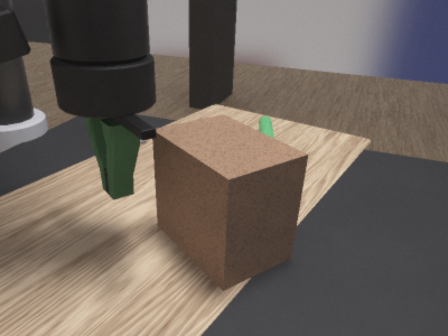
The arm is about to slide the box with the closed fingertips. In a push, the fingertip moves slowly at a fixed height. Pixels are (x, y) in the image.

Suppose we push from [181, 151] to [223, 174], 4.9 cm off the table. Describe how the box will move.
It slides, and turns clockwise by about 10° (seen from above).
